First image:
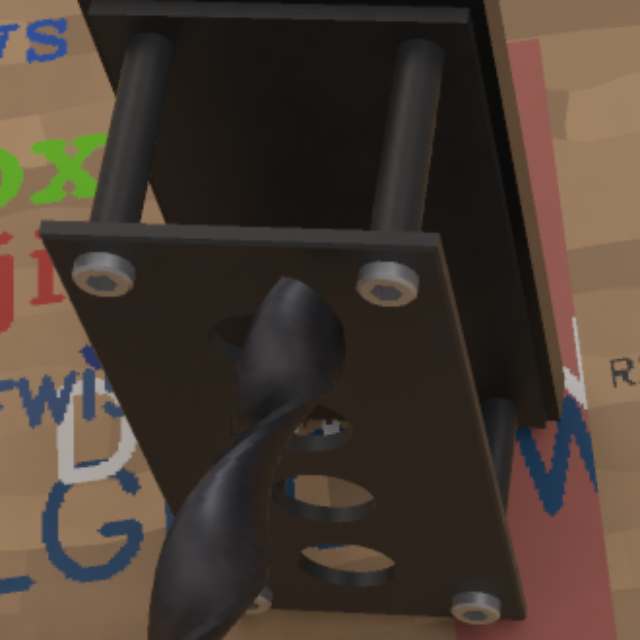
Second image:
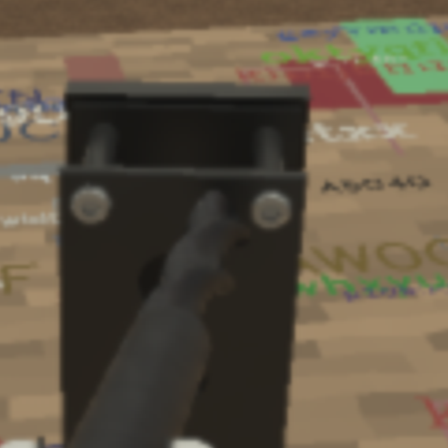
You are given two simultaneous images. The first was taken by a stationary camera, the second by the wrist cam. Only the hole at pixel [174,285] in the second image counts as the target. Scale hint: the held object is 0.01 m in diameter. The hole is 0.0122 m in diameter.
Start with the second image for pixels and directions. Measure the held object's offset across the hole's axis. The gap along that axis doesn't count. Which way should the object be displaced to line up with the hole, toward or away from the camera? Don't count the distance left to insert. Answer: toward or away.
away

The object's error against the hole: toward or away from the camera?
Toward

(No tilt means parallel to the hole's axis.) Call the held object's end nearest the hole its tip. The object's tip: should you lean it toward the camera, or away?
toward

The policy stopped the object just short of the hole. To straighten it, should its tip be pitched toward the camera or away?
Its tip should be pitched toward the camera.

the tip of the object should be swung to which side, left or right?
left

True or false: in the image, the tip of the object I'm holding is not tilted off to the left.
True

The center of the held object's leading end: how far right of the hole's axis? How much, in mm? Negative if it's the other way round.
8
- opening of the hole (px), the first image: [267, 344]
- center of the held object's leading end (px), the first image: [311, 309]
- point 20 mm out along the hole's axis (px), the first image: [237, 520]
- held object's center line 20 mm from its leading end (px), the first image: [250, 469]
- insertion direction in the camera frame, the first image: [0.08, -0.84, 0.54]
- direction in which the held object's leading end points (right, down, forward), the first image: [0.20, -0.71, 0.68]
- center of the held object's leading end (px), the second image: [224, 218]
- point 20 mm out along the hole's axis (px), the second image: [170, 347]
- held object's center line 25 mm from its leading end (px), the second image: [204, 262]
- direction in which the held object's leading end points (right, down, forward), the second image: [0.23, -0.35, 0.91]
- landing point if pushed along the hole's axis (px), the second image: [224, 208]
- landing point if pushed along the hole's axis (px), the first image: [316, 276]

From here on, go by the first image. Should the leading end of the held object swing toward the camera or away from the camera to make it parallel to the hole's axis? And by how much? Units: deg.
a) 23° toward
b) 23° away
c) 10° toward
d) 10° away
c

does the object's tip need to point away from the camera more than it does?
no

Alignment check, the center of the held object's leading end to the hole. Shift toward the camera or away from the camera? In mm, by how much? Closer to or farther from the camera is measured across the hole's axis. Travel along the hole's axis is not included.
16 mm away
